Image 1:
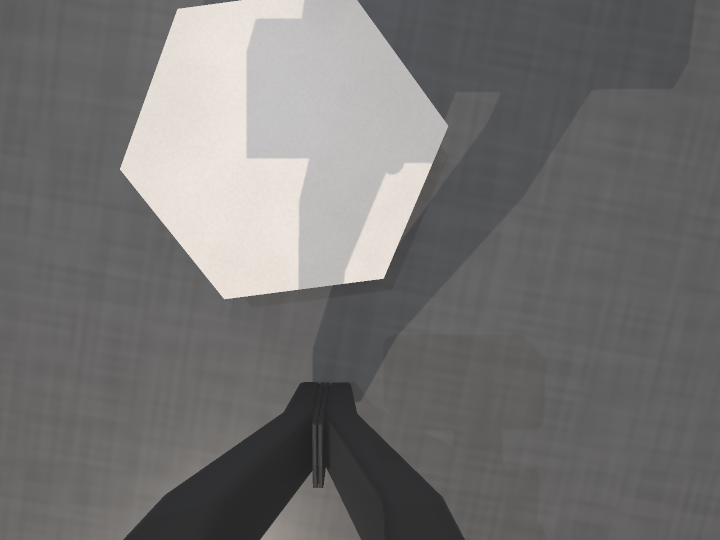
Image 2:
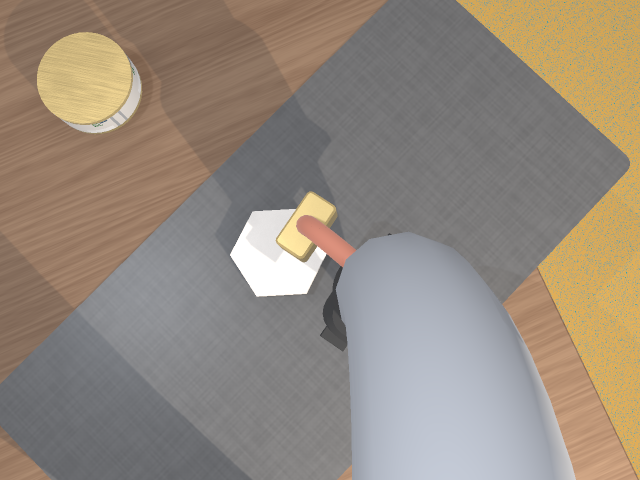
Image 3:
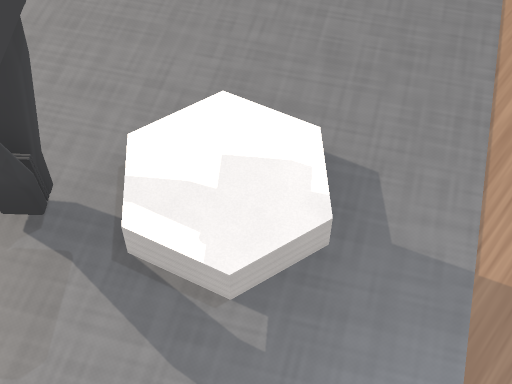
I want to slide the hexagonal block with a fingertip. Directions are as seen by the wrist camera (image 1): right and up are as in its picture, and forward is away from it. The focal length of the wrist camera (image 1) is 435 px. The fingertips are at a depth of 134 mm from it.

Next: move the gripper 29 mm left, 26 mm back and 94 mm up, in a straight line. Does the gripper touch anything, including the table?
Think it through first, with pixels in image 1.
Path of the gripper's tip: (325, 409) to (198, 64)
Height above the table: 8 mm to 24 mm
After 31 mm, a finger hits the hexagonal block at (268, 289).
Answer: Yes.

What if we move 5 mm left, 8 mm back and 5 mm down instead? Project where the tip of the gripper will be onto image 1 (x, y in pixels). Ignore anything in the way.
(307, 435)
